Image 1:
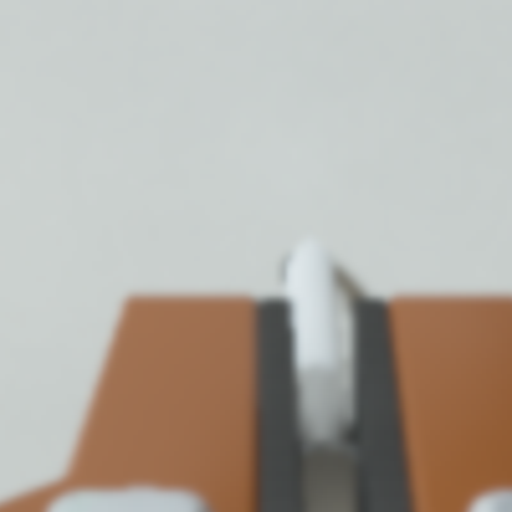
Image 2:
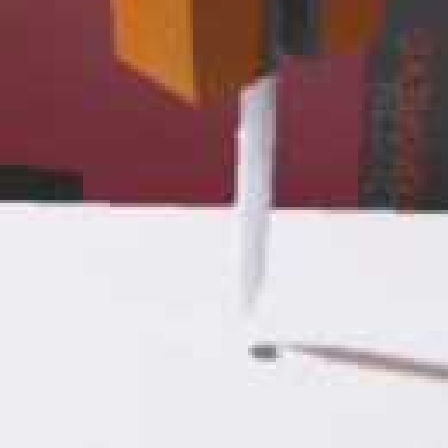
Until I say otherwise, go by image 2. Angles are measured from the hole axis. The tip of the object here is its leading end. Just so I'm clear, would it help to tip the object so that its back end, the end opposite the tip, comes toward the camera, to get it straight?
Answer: No
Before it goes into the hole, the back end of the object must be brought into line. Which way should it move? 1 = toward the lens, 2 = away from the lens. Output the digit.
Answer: 2
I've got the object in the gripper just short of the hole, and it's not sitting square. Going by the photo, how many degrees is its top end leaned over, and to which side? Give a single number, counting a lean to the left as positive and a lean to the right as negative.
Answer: -2°
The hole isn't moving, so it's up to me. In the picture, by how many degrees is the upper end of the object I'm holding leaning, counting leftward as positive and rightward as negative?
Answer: -2°
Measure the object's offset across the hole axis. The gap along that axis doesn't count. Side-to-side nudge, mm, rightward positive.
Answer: 1.8 mm
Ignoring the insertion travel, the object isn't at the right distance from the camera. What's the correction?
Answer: Bring it closer to the camera.
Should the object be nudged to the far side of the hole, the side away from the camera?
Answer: No
